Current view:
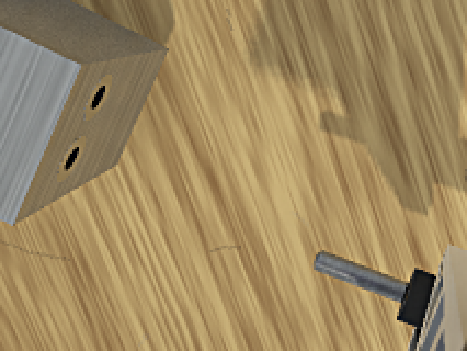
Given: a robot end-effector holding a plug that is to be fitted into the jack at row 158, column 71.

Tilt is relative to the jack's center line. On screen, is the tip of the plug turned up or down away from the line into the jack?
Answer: down

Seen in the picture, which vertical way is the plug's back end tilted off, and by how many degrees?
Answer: Up, 4°

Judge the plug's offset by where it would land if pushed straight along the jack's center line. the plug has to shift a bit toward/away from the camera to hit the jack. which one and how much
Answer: toward, 4.6 mm

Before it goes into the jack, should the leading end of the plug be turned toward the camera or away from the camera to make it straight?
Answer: toward

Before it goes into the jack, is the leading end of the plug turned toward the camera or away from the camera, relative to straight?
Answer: away

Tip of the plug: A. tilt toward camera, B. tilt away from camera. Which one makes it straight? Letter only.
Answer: A

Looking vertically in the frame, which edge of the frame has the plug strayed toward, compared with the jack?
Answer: The top edge

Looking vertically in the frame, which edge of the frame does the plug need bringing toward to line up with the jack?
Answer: The bottom edge

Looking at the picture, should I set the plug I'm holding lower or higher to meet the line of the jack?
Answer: lower
